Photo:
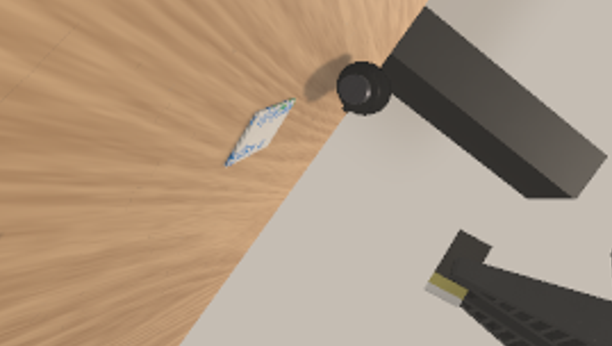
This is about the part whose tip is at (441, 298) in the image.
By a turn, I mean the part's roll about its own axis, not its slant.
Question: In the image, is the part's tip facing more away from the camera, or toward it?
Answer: Toward
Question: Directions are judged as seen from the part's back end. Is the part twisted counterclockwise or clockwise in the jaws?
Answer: Clockwise
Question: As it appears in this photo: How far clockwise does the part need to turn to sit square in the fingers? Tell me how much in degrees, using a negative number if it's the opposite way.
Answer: +25
